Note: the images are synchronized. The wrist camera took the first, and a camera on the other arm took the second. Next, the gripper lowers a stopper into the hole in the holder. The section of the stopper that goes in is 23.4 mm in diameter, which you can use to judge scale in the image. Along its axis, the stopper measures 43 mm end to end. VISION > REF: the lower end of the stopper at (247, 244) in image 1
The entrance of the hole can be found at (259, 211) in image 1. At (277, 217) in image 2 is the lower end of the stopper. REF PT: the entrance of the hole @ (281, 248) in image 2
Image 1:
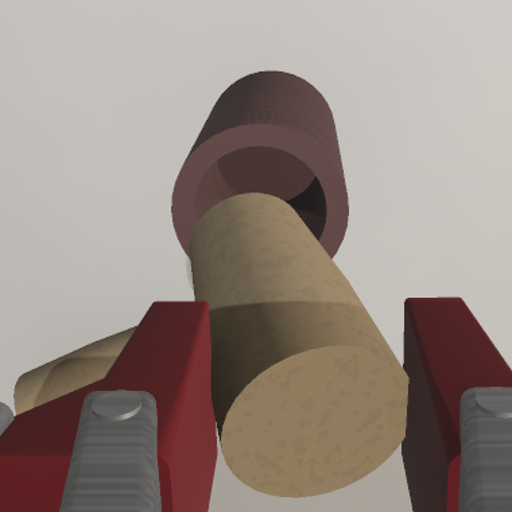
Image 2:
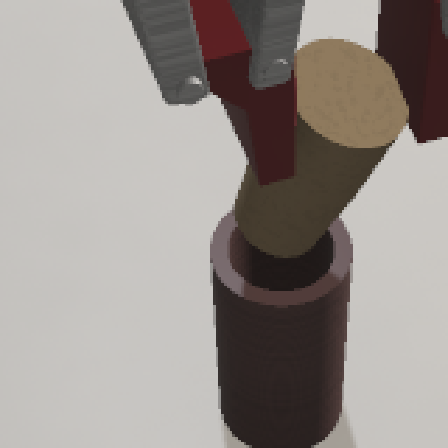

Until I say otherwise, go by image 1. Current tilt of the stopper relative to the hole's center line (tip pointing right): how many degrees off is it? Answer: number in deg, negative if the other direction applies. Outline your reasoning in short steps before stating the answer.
Tip at (247, 244)
30 mm back along its center line: (293, 360)
If it were straight, that would be at (233, 324)
The difference has a component of 66.2 px right
At about 7.48 px/mm, that's 66.2 / 7.48 = 8.9 mm
Its back end leans asin(8.9 / 30) = 17° that way, so its tip points left
Answer: -17

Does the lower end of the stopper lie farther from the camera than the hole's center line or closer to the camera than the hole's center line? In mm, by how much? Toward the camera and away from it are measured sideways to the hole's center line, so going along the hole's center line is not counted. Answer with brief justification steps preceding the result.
Image 1: tip at (247, 244), hole at (259, 211)
Image 2: tip at (277, 217), hole at (281, 248)
Let g be the gap along the axis, d the offset away from image 1's camera, and s the offset to the right in image 1
s ≈ -1.1 mm
In image 1 it looks 5.8 mm out along the axis: 0.32 g + 0.95 d + 0.01 s = 5.8
In image 2 it looks 6.6 mm out along the axis: 0.64 g - 0.76 d + 0.11 s = 6.6
Solving: g = 12.7 mm, d = 1.8 mm
Answer: 1.8 mm farther

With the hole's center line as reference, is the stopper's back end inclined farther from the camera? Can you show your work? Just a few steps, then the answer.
Tip at (247, 244)
30 mm back along its center line: (293, 360)
If it were straight, that would be at (233, 324)
The difference has a component of 31.2 px farther from the camera
At about 6.73 px/mm, that's 31.2 / 6.73 = 4.6 mm
Its back end leans asin(4.6 / 30) = 9° that way, so its tip points closer to the camera
Answer: yes

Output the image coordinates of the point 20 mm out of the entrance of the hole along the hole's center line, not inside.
(253, 251)

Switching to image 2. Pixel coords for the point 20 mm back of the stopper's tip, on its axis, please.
(308, 163)

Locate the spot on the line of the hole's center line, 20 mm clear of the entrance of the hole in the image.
(281, 186)

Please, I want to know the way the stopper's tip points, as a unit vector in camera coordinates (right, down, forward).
[-0.33, 0.35, 0.87]

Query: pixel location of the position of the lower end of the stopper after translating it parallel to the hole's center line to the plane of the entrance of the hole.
(277, 255)

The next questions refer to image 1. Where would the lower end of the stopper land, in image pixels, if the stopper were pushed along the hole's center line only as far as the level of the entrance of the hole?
(251, 220)
